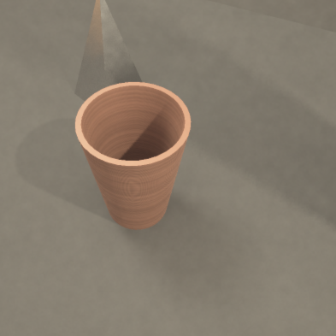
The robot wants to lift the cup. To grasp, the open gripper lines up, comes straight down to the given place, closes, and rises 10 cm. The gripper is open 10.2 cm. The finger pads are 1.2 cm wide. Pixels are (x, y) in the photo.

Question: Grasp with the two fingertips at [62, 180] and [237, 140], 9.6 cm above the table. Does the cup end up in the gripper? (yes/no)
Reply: no
